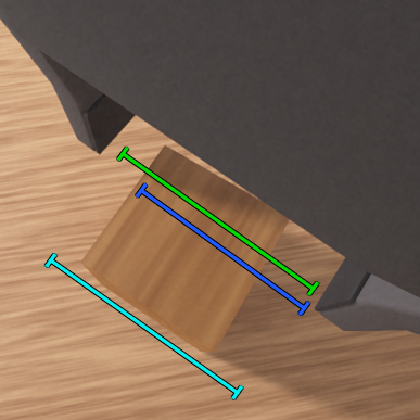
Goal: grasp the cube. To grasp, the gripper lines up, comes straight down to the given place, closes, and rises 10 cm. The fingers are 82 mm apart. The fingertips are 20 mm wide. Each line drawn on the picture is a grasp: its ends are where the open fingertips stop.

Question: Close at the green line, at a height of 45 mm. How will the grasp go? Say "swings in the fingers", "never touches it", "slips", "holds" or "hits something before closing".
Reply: holds
